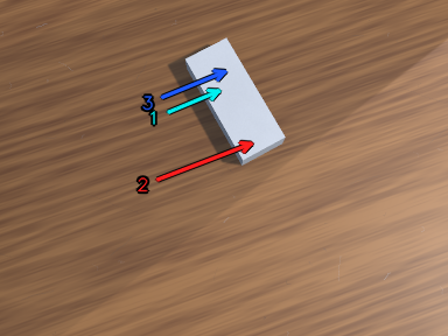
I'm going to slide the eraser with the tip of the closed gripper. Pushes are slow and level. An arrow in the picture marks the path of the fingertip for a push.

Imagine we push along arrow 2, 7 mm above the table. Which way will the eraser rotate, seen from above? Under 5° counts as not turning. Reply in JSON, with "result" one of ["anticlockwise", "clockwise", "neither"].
{"result": "anticlockwise"}
